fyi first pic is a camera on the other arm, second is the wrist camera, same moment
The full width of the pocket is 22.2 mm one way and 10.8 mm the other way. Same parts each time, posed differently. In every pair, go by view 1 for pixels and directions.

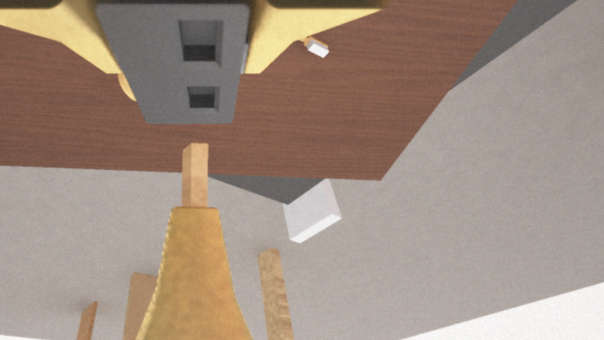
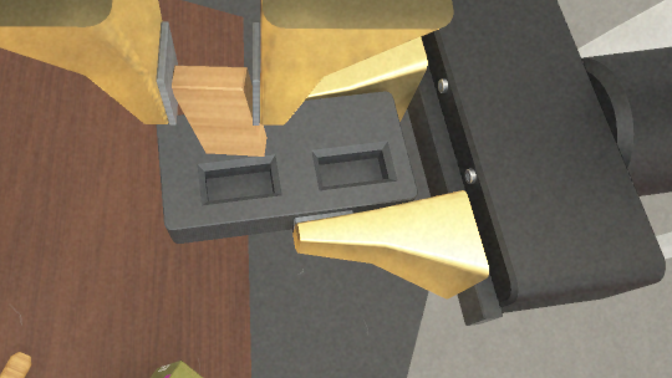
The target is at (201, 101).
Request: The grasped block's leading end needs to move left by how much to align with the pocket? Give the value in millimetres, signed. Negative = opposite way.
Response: -2.4
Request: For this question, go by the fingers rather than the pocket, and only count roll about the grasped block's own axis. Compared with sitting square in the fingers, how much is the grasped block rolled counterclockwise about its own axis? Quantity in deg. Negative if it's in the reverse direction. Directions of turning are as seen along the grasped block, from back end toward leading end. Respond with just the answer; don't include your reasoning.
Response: -7
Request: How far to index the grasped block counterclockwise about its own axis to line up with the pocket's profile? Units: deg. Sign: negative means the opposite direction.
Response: +15
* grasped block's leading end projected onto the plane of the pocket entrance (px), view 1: (195, 101)

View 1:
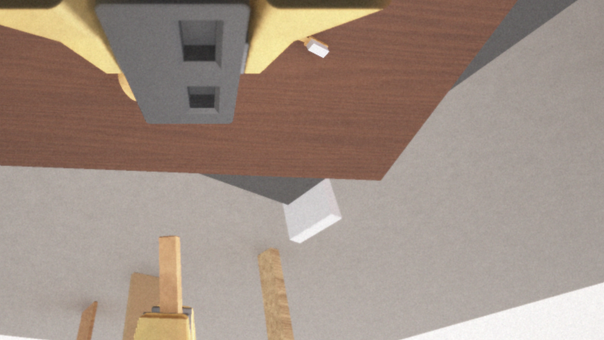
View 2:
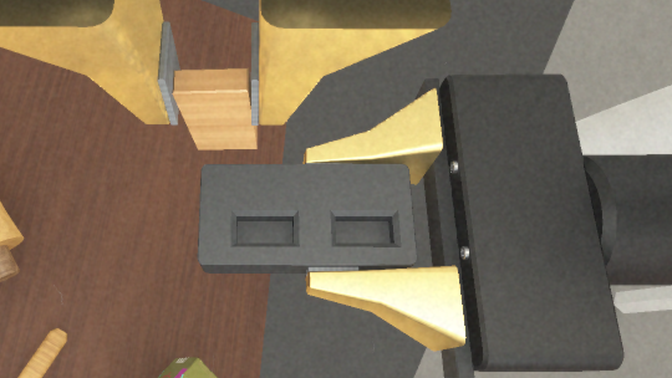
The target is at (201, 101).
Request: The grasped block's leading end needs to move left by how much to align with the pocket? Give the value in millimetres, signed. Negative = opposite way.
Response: -11.1
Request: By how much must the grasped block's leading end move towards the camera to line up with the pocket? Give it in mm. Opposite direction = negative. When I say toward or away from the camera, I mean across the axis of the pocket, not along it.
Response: +11.8
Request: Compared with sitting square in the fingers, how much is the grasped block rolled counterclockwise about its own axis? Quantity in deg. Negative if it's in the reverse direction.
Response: 0
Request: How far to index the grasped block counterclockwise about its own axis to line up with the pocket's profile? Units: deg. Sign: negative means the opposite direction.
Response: 0
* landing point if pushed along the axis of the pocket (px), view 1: (175, 112)
